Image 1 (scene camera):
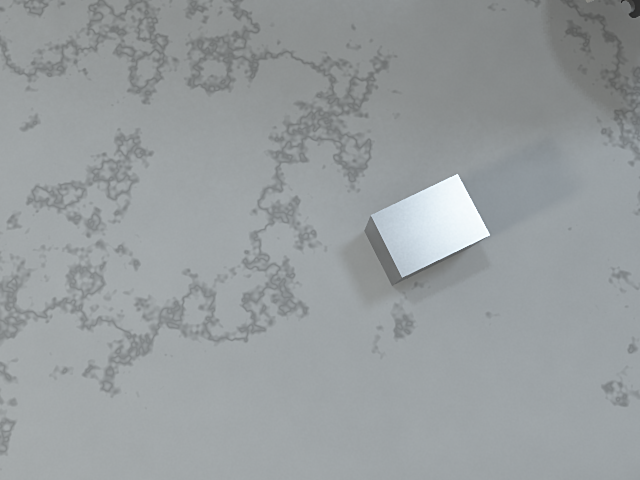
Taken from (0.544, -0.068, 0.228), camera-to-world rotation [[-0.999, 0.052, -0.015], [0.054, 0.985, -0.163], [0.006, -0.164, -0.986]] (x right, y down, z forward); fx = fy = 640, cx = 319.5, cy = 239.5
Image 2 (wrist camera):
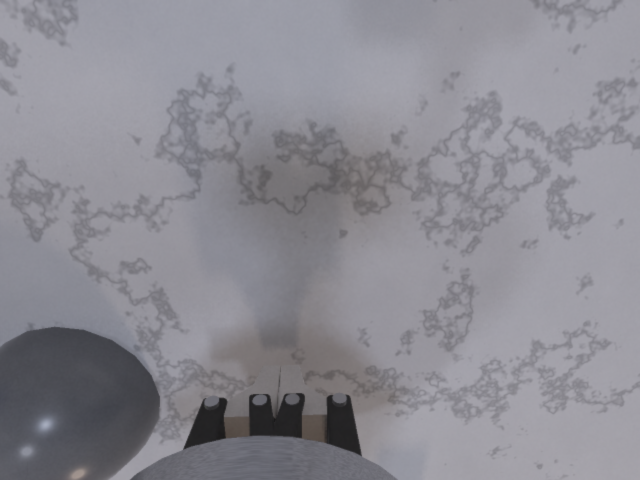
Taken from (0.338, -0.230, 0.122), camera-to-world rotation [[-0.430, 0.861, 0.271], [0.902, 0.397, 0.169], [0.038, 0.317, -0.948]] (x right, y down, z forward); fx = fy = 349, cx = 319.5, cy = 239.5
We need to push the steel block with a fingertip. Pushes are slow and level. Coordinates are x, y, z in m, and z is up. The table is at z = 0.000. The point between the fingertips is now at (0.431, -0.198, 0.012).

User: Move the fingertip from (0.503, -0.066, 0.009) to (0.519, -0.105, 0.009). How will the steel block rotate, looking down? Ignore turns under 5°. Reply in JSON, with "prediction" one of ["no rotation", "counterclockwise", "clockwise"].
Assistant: {"prediction": "clockwise"}
